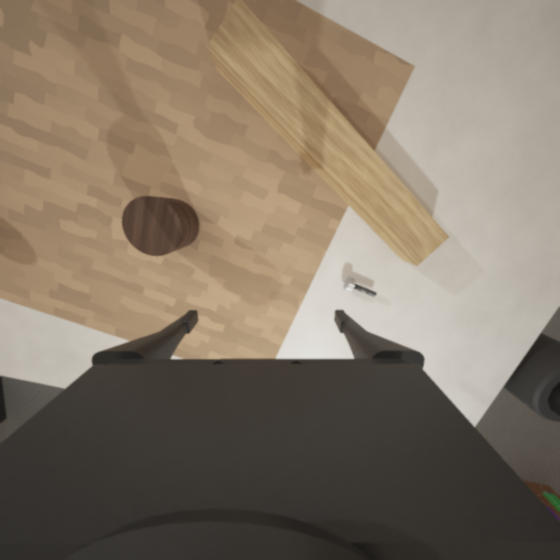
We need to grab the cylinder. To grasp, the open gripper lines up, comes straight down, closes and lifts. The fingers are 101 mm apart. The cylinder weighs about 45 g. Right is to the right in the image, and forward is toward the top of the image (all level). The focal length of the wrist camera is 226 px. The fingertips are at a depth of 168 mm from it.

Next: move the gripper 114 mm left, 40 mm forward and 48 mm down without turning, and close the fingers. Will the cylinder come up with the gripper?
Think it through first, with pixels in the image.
Open fingertips: (84, 251) and (197, 250)
Their height above the table: 28 mm
Way in: clear.
The fingers overlap it by 15 mm from their tips.
They only catch its edge, so the first finger pushes it aside.
Answer: No.

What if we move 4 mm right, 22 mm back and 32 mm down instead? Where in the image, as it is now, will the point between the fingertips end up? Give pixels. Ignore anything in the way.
(273, 321)

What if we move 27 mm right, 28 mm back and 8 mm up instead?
(303, 354)

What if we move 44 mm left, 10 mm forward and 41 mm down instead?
(220, 285)
